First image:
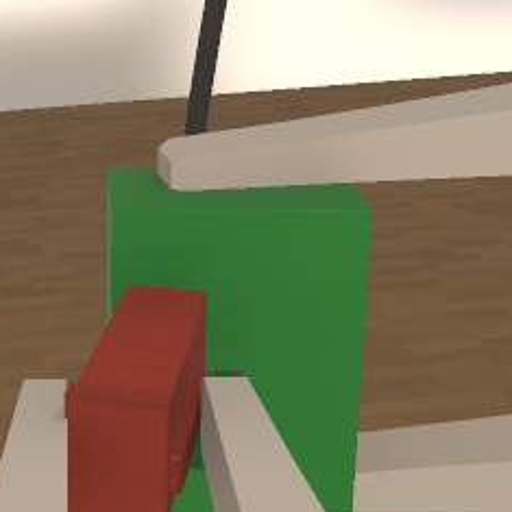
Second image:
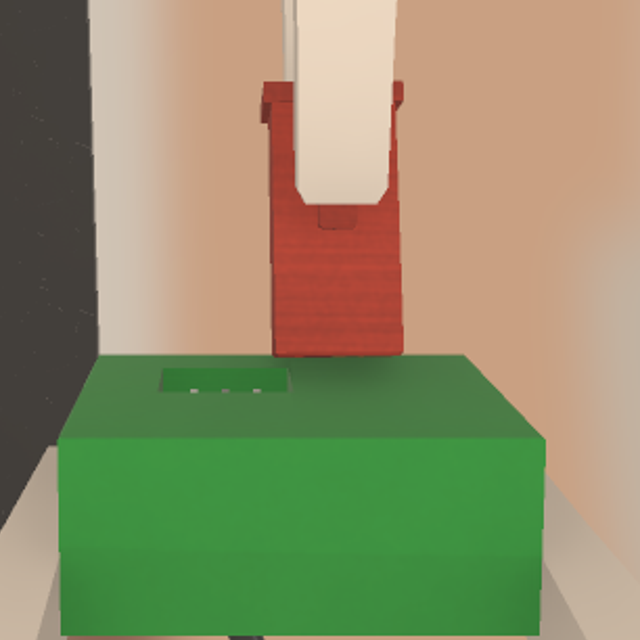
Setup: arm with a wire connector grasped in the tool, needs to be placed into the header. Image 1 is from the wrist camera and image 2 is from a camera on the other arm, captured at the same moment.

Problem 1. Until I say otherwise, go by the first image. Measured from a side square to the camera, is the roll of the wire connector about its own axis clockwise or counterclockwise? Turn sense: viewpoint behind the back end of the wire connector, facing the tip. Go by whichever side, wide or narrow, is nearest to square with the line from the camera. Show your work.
Across its tip, its midline runs from (128, 334) to (206, 341)
Square to the camera, that would run from (130, 322) to (204, 353)
So it's rolled about 18° counterclockwise
So: Counterclockwise

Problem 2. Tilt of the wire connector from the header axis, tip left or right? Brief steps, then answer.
Tip at (167, 337)
20 mm back along its center line: (130, 431)
If it were straight, that would be at (186, 432)
The difference has a component of 54.7 px left
At about 11.0 px/mm, that's 54.7 / 11.0 = 5.0 mm
Its back end leans asin(5.0 / 20) = 14° that way, so its tip points right
So: Right

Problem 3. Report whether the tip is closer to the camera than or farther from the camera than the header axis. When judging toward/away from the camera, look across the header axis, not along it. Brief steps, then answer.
The first image: tip at (167, 337), header at (200, 420)
The second image: tip at (335, 356), header at (225, 379)
Let g be the gap along the axis, d the offset away from the first image's camera, and s the offset to the right in the first image
s ≈ -1.6 mm
In the first image it looks -9.2 mm out along the axis: 0.5 g + 0.87 d + 0.01 s = -9.2
In the second image it looks 2.2 mm out along the axis: 0.97 g - 0.06 d - 0.25 s = 2.2
Solving: g = 1.2 mm, d = -11.2 mm
So: Closer
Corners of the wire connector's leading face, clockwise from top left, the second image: (271, 357), (275, 356), (404, 355), (390, 356)
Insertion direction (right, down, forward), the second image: [0.00, 0.99, 0.11]
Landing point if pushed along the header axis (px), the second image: (335, 368)
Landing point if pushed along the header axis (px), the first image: (166, 333)
